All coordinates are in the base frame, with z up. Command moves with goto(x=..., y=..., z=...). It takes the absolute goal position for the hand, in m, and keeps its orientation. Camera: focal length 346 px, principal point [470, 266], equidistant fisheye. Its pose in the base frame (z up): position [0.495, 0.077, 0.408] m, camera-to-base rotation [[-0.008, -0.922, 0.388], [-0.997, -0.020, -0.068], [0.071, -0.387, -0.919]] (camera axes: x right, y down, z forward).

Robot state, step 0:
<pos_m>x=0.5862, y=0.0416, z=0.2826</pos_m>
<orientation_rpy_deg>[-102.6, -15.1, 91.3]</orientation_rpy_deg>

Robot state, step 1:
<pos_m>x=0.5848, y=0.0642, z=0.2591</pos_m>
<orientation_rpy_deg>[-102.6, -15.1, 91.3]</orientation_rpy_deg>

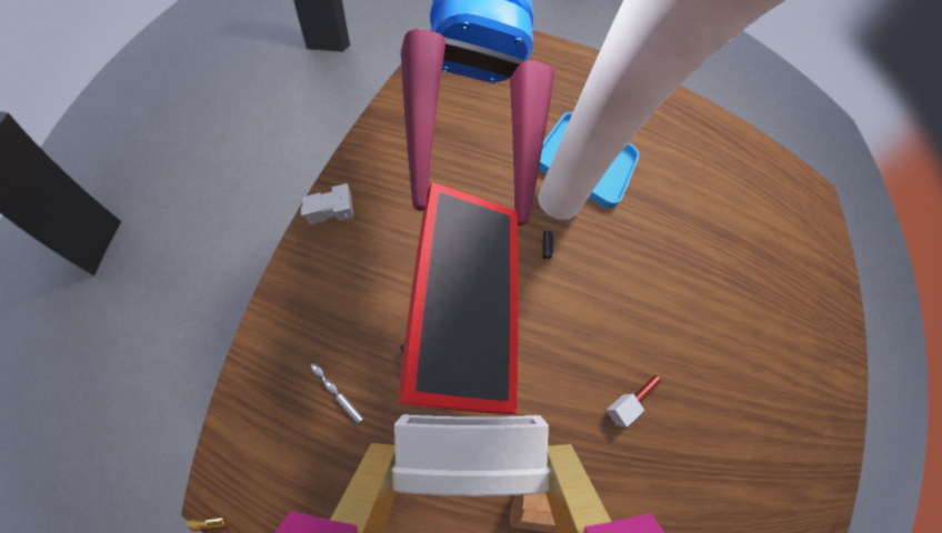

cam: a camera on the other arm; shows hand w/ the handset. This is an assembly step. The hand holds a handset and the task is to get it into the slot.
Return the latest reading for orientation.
[-102.6, -15.1, 91.3]
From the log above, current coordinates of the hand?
x=0.5848, y=0.0642, z=0.2591
